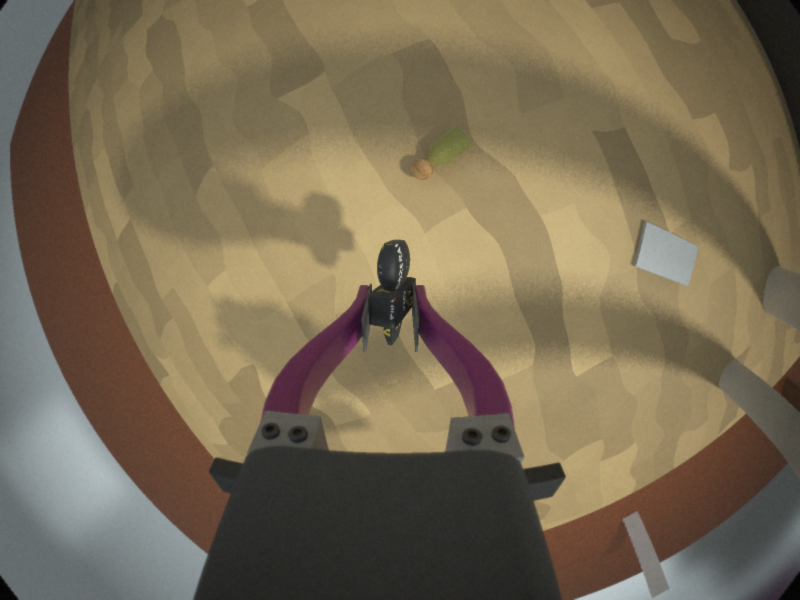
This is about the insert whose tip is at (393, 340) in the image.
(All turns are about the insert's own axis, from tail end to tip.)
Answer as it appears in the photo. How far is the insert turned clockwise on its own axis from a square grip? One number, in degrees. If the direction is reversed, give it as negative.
17
